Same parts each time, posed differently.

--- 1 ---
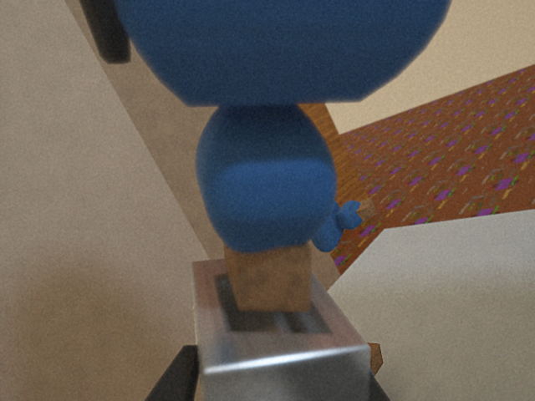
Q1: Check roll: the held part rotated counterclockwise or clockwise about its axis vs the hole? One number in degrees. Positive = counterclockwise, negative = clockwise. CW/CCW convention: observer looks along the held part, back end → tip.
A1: 0.0
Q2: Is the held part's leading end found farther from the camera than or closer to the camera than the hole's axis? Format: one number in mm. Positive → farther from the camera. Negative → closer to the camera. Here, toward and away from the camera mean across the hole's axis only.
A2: 1.3
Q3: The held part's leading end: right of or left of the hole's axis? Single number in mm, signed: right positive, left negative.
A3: -0.2
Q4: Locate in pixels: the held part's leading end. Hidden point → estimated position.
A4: [261, 284]
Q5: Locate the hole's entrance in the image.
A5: [262, 295]
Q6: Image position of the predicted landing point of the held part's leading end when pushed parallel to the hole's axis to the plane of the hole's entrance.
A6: [261, 292]
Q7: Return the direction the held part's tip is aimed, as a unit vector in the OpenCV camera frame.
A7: [0.02, 0.97, 0.26]

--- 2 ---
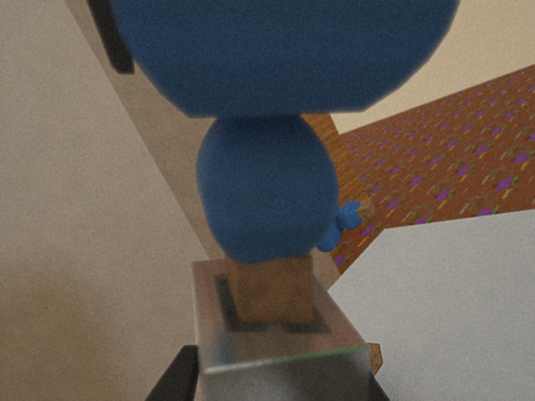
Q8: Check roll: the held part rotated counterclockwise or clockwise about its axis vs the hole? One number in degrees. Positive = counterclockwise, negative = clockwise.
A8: 0.0
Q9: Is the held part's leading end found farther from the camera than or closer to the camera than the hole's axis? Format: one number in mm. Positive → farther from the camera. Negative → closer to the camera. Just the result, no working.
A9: 0.0
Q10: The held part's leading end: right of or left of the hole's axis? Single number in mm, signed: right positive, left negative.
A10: 0.0
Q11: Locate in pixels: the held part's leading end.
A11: [262, 294]
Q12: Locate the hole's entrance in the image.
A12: [262, 295]
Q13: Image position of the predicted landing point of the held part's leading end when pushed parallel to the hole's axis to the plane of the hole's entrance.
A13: [262, 295]
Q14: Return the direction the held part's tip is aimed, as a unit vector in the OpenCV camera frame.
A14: [0.02, 0.97, 0.26]

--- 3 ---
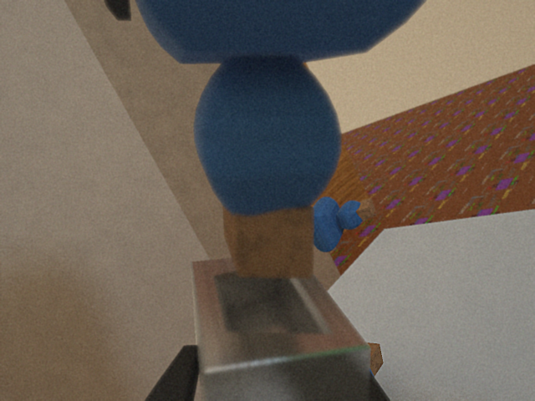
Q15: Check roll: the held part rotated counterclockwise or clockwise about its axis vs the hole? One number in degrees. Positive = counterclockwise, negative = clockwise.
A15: 0.0
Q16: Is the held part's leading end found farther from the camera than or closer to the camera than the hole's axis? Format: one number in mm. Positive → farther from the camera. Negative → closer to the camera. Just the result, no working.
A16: 0.0
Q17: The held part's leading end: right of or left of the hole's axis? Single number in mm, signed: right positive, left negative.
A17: 0.0
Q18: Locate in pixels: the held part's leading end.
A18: [261, 254]
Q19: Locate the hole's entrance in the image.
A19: [262, 295]
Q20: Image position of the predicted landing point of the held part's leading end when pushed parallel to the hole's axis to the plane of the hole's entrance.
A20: [262, 294]
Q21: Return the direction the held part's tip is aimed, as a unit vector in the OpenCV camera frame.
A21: [0.01, 0.97, 0.26]
